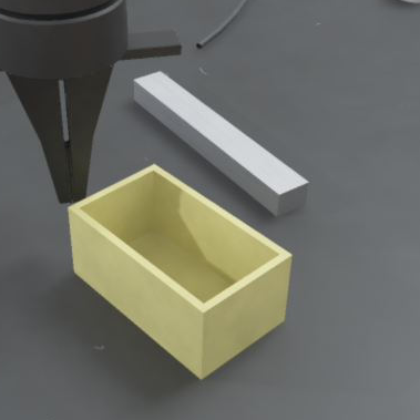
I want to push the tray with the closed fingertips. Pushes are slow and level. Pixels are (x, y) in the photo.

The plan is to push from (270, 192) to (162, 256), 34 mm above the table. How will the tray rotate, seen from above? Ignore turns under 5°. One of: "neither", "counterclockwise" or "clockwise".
neither
